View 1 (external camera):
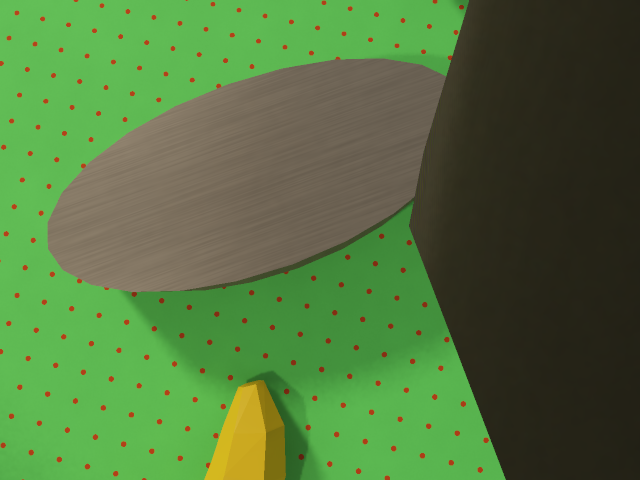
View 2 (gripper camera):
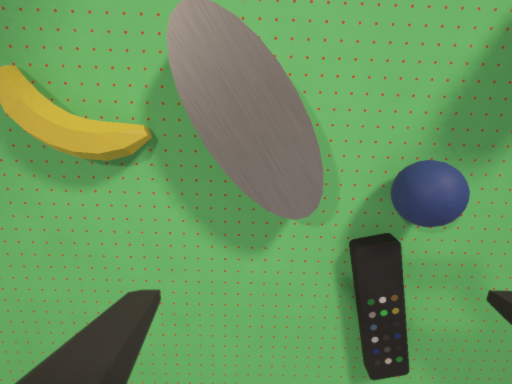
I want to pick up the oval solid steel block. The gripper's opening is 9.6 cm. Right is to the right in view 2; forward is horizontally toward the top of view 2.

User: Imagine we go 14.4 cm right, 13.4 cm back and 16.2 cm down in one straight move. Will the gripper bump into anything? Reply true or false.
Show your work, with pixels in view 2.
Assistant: Path of the gripper's tip: [325, 294] to [421, 308]
Height above the table: 19.3 cm to 3.0 cm
Nothing is in the way.
Answer: false
